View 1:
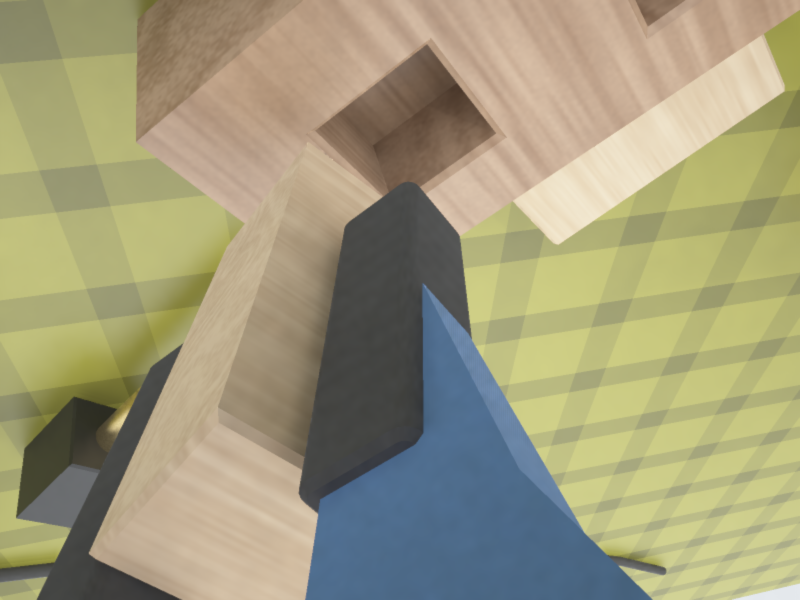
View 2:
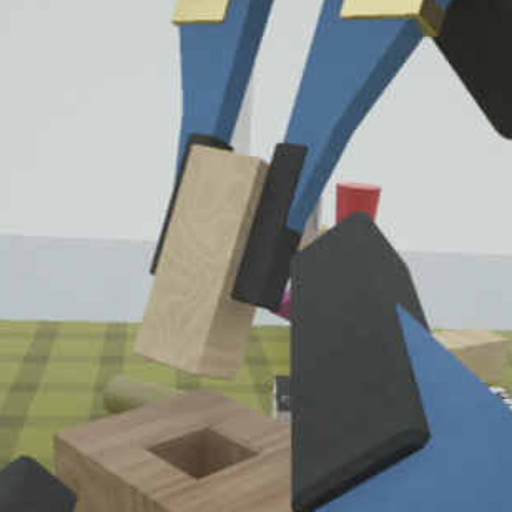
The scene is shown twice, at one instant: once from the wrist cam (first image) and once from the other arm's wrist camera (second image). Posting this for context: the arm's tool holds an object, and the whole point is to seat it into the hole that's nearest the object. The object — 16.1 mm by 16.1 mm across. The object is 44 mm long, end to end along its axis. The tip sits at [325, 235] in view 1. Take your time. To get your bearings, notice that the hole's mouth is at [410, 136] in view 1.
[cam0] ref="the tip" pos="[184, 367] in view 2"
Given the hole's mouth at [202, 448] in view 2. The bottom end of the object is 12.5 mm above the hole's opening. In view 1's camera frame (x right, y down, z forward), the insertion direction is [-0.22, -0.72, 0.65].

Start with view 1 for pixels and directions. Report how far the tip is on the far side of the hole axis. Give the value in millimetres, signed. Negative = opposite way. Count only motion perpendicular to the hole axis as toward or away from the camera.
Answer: 0.2
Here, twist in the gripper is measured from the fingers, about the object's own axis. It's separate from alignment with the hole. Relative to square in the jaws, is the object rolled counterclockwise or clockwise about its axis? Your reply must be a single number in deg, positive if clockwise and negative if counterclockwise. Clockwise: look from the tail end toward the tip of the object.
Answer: -12.7
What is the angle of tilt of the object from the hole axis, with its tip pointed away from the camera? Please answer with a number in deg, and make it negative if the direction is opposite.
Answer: 18.7
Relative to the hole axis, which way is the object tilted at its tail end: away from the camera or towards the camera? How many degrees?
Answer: 18.7° towards
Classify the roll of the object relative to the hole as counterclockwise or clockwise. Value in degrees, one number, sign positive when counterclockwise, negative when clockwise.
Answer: 14.4
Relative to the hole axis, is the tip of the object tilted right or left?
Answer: right
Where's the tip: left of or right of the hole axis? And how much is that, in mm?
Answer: 13.2 mm left
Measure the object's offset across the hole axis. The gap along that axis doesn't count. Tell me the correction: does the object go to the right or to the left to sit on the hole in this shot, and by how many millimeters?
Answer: To the right, 13.2 millimeters
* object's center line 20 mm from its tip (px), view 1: [304, 335]
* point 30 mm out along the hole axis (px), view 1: [481, 312]
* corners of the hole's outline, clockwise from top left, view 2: [143, 444], [206, 423], [261, 451], [197, 477]
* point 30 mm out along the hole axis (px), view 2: [207, 304]
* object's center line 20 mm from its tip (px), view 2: [211, 276]
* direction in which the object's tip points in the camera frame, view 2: [-0.29, 0.95, 0.08]
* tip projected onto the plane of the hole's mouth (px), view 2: [183, 421]
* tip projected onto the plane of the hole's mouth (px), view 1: [309, 169]
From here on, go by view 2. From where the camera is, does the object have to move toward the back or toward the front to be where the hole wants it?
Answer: front
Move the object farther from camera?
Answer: No
